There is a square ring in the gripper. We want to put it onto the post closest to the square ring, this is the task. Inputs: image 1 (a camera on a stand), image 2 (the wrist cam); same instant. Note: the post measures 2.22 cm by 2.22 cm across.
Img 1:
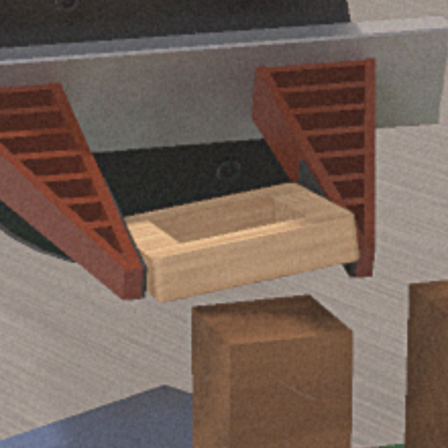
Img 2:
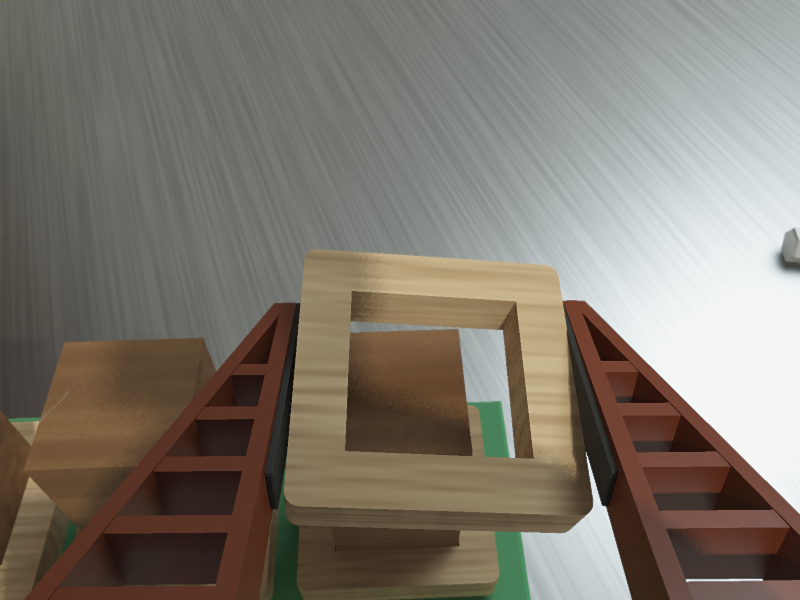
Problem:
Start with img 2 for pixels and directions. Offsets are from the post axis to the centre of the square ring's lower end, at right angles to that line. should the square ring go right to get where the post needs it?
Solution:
no
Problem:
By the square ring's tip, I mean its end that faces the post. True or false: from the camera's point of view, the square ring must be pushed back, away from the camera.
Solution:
True
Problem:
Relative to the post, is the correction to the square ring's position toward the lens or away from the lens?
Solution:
Away from the lens
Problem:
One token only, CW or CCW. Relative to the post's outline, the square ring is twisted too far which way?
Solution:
CW
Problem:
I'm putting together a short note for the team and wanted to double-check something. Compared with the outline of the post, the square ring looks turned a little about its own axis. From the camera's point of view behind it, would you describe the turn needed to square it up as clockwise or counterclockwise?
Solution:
Counterclockwise
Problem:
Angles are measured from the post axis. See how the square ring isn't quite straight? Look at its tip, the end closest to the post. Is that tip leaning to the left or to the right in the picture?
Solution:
Left
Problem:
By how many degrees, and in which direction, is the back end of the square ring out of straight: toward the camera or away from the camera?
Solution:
5°, toward the camera
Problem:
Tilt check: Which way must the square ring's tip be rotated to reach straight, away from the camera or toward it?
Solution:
The tip must be rotated 5° toward the camera.
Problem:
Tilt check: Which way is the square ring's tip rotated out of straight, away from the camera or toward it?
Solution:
The tip is rotated 5° away from the camera.
